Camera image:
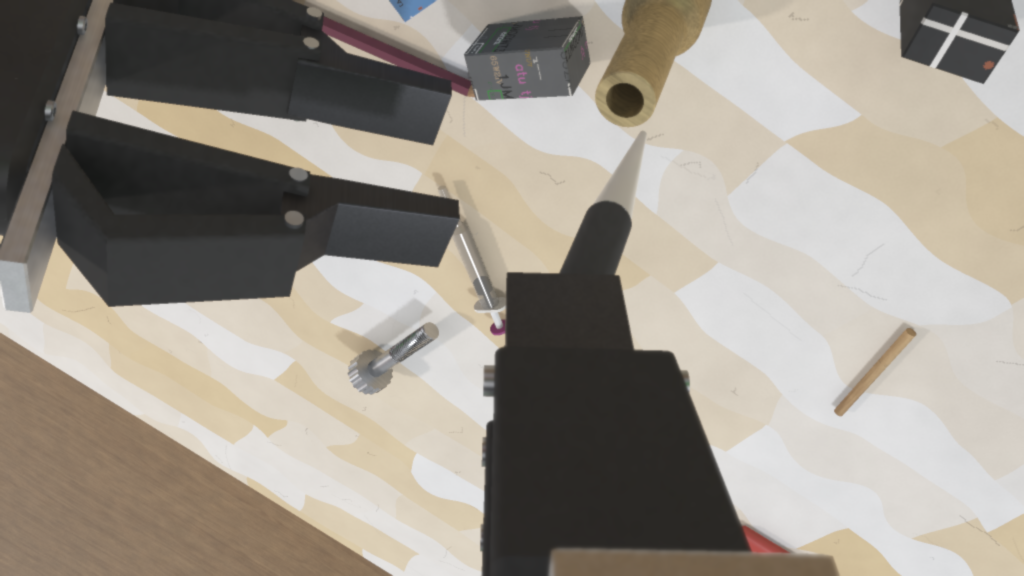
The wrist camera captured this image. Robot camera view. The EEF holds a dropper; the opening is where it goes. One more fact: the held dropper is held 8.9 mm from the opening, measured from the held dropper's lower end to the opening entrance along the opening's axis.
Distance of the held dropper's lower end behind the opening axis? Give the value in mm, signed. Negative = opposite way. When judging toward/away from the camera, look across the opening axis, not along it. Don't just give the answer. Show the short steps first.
Tip at [643, 134], opening at [624, 100]
Gap along the axis ≈ 8.9 mm
Pushed straight in, it lands at [649, 118]
Its miss has a component of 7.3 px away from the viewer
Scale that way ≈ 3.07 px/mm
Offset = 7.3 / 3.07 = 2.4 mm
=> 2.4

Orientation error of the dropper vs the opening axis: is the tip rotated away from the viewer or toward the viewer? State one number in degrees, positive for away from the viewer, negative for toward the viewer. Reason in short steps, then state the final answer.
If it were straight, the dropper would be seen about 32° from end-on
It's seen about 28° from end-on
Its back end leans 32 - 28 = 4° toward the viewer, so its tip points away from the viewer
=> 4
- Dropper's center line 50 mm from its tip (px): [605, 227]
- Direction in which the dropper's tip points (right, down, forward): [0.29, -0.58, 0.76]
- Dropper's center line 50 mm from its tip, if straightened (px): [600, 239]
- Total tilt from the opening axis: 4 degrees
